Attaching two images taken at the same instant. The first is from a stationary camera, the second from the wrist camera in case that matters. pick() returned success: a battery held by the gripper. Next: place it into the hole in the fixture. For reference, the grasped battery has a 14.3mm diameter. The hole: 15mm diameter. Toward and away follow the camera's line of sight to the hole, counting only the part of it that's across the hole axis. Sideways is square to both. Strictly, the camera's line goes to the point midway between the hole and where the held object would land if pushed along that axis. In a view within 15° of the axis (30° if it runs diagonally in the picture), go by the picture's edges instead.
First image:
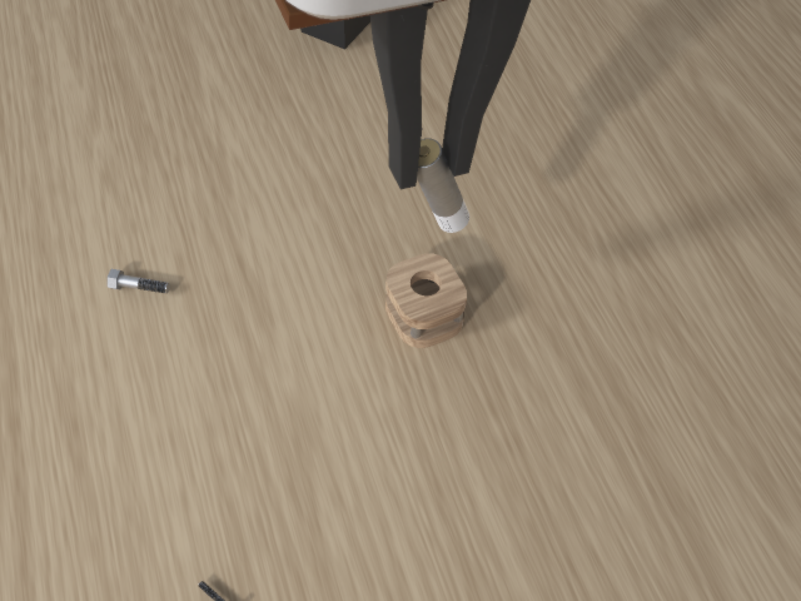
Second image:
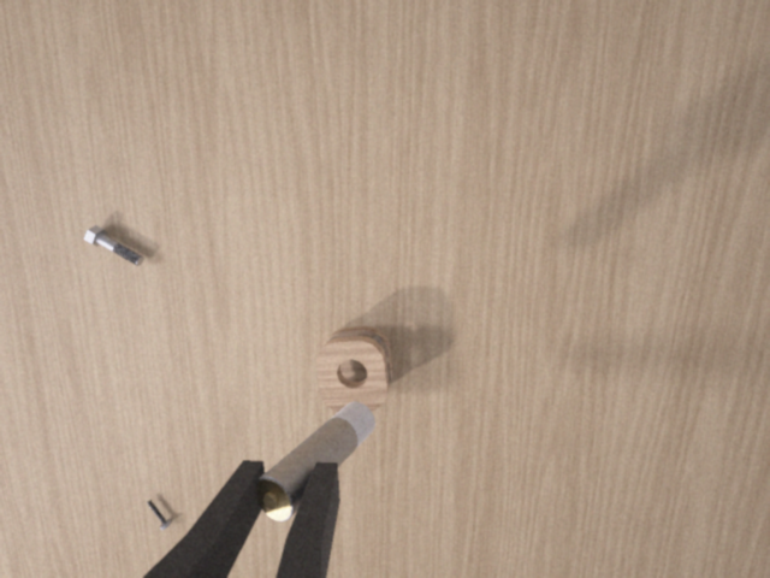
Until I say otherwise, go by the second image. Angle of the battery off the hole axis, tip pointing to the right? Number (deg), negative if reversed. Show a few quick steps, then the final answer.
Tip at x=359, y=418
50 mm back along its center line: x=272, y=499
If it were straight, that would be at x=326, y=510
The difference has a component of 54.4 px to the left
At about 3.54 px/mm, that's 54.4 / 3.54 = 15.4 mm
Its tail end leans asin(15.4 / 50) = 18° that way, so its tip points to the right
Answer: 18
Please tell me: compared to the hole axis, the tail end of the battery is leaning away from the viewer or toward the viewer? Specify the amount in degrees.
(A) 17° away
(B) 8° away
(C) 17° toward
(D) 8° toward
B
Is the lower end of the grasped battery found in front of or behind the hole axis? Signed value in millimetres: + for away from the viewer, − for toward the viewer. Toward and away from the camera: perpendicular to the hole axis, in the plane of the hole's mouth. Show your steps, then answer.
The second image: tip at x=359, y=418, hole at x=352, y=374
The first image: tip at x=454, y=219, hole at x=425, y=283
Let g be the gap along the axis, d the offset away from the second image's camera, and s the offset to the right in the second image
s ≈ 10.1 mm
In the second image it looks 13.9 mm out along the axis: 0.45 g + 0.89 d - 0.05 s = 13.9
In the first image it looks 29.1 mm out along the axis: 0.6 g - 0.8 d + 0.04 s = 29.1
Solving: g = 41.5 mm, d = -4.8 mm
Answer: -4.8
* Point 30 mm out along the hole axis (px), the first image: x=429, y=243
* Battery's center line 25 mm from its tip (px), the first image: x=439, y=187
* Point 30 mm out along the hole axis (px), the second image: x=337, y=404
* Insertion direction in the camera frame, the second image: [0.13, -0.23, 0.97]
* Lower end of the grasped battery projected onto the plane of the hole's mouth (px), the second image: x=375, y=373
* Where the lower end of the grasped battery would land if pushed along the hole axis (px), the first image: x=447, y=275
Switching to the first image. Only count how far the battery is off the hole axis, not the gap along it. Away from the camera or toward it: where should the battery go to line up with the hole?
Toward it
